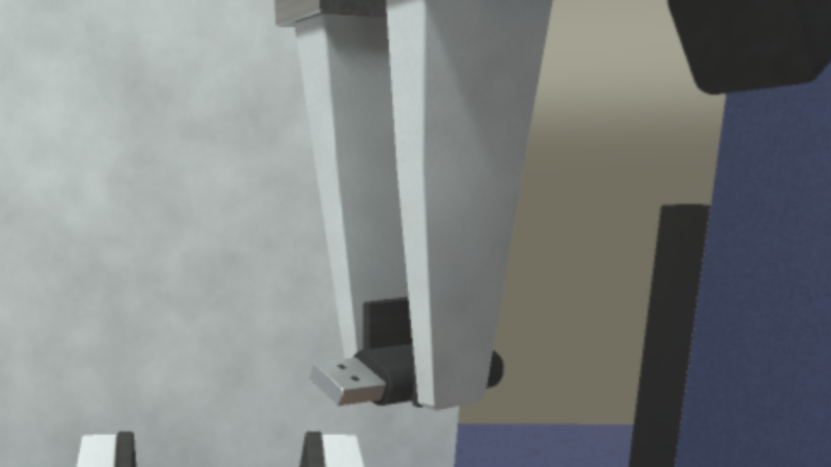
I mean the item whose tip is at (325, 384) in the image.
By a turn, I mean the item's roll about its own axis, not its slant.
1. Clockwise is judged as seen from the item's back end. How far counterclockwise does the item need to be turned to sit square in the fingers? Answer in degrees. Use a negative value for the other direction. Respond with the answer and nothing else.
-23

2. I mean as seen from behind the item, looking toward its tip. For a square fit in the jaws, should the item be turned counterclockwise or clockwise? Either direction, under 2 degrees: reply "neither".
clockwise
